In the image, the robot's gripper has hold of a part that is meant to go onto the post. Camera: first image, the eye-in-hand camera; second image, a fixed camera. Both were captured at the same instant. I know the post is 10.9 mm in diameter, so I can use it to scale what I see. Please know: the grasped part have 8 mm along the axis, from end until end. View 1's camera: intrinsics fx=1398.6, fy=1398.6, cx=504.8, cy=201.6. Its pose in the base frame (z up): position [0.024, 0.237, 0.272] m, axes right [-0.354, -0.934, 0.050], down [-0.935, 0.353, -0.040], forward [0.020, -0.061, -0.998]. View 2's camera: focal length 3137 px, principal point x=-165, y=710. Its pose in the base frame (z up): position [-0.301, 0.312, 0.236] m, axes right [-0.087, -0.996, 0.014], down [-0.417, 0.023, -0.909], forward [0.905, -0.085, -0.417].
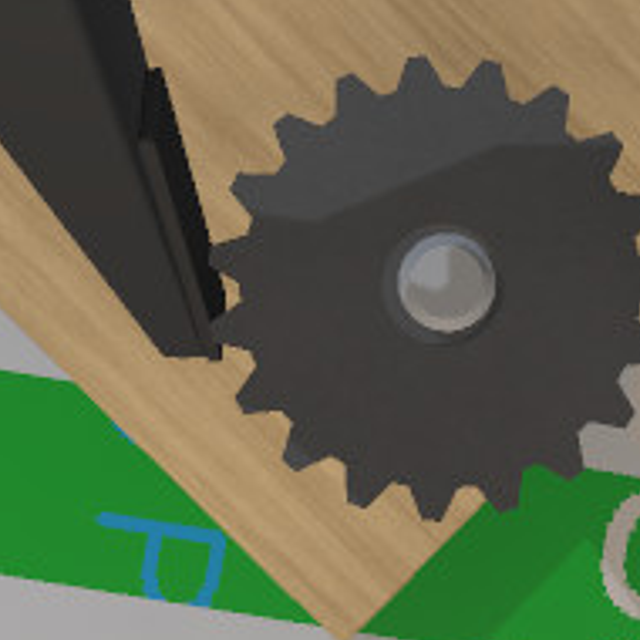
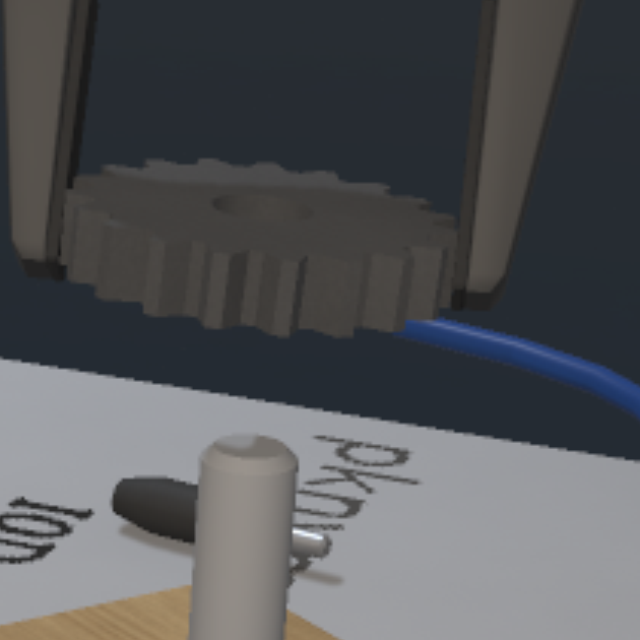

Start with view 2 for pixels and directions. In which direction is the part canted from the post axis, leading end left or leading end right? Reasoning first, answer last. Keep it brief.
Leading end at x=253, y=279
10 mm back along its center line: x=265, y=188
If it were straight, that would be at x=259, y=188
The difference has a component of 5.1 px right
At about 9.43 px/mm, that's 5.1 / 9.43 = 0.5 mm
Its back end leans asin(0.5 / 10) = 3° that way, so its leading end points left
Answer: Left
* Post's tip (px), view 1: x=447, y=282
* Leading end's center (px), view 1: x=438, y=286
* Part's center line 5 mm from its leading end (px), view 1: x=441, y=285
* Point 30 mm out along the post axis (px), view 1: x=450, y=288
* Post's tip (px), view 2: x=250, y=446
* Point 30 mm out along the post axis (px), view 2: x=269, y=180
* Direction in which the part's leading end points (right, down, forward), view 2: [-0.07, 0.91, 0.40]
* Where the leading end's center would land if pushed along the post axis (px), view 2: x=241, y=445
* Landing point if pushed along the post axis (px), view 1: x=438, y=283

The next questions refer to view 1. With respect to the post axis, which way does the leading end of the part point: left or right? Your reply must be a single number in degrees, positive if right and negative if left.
-3

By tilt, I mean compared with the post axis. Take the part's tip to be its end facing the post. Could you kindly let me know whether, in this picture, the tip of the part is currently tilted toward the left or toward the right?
The tip is tilted toward the left.
